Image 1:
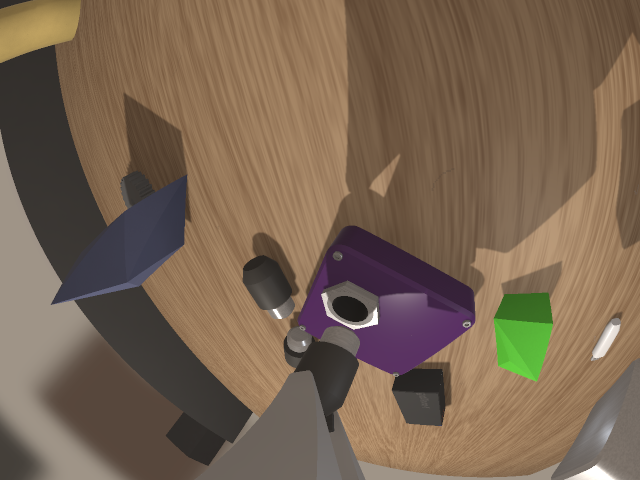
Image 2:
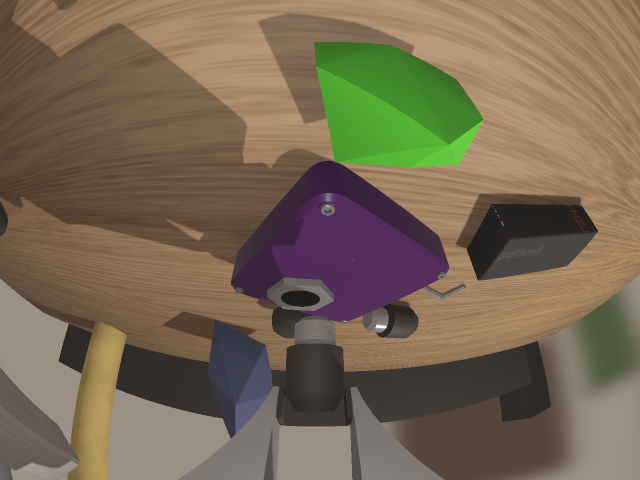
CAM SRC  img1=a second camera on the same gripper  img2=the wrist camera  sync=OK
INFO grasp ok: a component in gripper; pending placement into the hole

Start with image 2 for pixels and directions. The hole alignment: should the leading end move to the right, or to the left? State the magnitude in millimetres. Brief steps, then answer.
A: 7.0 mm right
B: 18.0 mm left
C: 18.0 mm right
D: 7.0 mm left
Leading end at (315, 320), hole at (300, 299)
Gap along the axis ≈ 10.2 mm
Pushed straight in, it lands at (315, 300)
Its miss has a component of 15.0 px to the right
Scale that way ≈ 2.13 px/mm
Offset = 15.0 / 2.13 = 7.0 mm
Answer: D

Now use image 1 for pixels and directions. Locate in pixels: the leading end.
(343, 334)

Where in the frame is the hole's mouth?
(349, 309)

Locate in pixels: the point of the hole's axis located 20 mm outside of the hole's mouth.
(334, 341)

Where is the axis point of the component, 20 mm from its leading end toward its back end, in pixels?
(327, 368)

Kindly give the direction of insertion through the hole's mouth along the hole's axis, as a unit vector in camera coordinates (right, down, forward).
[0.40, -0.53, 0.75]

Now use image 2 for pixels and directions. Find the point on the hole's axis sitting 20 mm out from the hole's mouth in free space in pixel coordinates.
(298, 339)

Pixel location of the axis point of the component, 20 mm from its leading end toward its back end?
(314, 363)

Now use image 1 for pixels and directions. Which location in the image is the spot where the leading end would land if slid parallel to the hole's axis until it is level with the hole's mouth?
(350, 318)

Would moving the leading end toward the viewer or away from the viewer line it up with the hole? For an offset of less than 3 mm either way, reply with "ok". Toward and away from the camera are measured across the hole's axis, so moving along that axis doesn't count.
Toward

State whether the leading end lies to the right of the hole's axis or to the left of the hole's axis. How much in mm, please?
2.3 mm right

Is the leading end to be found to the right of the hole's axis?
Yes
